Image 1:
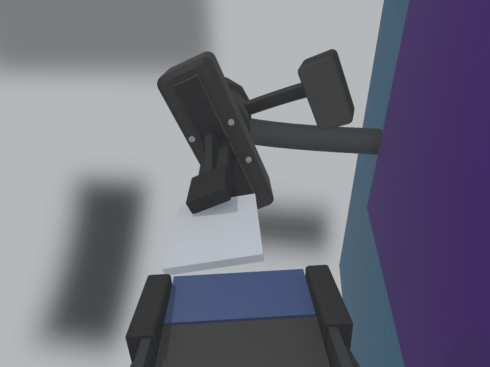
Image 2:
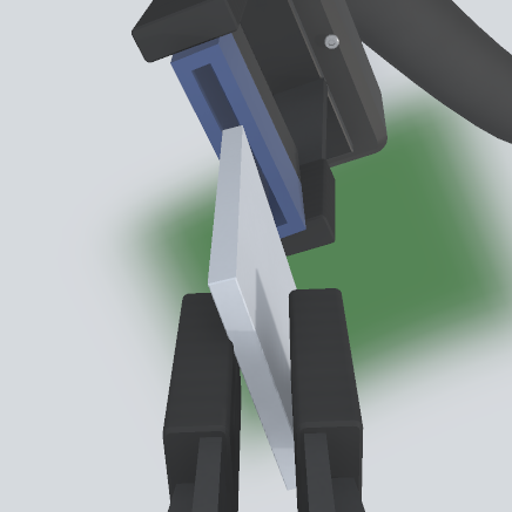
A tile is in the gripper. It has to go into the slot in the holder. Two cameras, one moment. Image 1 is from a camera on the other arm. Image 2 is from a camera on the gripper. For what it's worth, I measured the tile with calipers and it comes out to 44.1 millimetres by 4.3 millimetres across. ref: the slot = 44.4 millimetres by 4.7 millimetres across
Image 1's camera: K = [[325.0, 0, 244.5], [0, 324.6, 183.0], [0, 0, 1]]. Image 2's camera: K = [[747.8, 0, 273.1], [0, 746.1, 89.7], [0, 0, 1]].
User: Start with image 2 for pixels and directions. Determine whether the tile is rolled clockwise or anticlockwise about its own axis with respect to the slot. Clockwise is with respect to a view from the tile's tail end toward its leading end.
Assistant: Clockwise
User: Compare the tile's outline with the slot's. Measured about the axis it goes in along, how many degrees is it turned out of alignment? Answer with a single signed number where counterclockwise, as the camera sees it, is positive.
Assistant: -7 degrees
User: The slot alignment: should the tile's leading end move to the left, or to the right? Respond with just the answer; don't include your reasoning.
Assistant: Left
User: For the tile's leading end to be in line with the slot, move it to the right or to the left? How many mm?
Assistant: 4.8 mm left
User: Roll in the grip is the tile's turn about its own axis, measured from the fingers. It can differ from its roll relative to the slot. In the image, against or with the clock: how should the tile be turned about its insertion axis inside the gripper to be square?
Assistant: with the clock
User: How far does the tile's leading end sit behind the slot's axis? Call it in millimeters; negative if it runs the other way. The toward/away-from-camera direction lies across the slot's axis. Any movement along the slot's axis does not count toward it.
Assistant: 9.9
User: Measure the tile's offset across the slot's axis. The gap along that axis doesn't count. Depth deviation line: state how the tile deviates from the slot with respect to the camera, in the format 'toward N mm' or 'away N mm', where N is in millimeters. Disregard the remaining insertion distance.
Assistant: away 9.9 mm
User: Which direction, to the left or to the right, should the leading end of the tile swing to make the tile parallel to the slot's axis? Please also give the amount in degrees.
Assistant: 0 deg
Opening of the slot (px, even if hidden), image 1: [239, 283]
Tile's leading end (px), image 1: [213, 265]
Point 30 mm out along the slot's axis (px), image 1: [237, 237]
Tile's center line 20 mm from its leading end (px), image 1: [215, 236]
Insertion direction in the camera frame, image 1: [0.04, 0.47, -0.88]
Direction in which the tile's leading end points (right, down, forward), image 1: [0.04, 0.47, -0.88]
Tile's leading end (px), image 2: [261, 214]
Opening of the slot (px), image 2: [241, 150]
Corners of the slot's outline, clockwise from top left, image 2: [191, 70], [210, 63], [287, 223], [269, 229]
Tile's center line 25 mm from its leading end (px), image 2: [262, 285]
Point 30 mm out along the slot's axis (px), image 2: [238, 222]
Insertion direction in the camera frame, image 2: [-0.02, -0.39, 0.92]
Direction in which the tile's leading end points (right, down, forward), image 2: [-0.02, -0.39, 0.92]
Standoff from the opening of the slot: 11.1 mm
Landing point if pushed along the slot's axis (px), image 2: [261, 188]
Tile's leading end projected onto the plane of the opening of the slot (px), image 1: [212, 284]
